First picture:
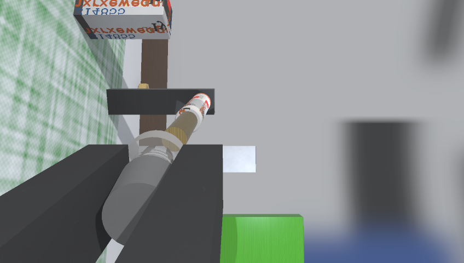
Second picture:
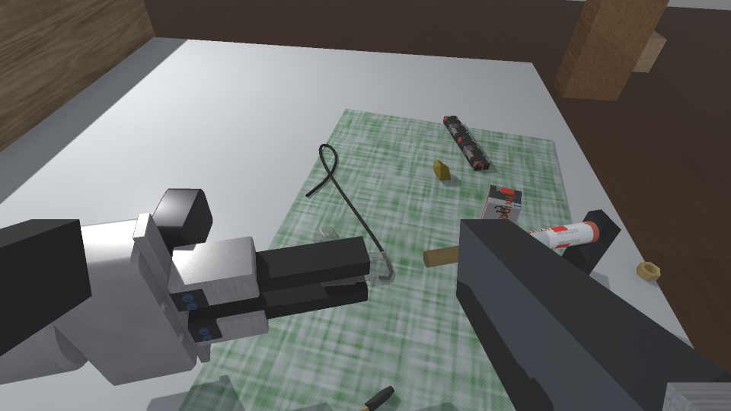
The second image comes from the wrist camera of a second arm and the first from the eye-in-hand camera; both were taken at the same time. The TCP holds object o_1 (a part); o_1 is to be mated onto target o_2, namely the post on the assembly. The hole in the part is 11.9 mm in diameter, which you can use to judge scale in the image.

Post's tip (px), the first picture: (174, 139)
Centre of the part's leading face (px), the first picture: (157, 159)
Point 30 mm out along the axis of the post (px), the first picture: (159, 159)
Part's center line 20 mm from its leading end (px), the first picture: (151, 178)
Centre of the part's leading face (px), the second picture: (386, 268)
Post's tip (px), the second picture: (425, 259)
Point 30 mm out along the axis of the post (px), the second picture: (384, 266)
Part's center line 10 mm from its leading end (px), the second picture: (372, 269)
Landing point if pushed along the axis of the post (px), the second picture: (425, 261)
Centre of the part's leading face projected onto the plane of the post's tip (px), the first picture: (171, 140)

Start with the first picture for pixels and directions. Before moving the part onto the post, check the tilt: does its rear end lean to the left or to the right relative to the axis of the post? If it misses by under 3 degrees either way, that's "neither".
Right

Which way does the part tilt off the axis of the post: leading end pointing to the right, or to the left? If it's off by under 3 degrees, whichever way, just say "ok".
Left

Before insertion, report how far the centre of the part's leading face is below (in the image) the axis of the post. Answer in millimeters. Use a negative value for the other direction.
1
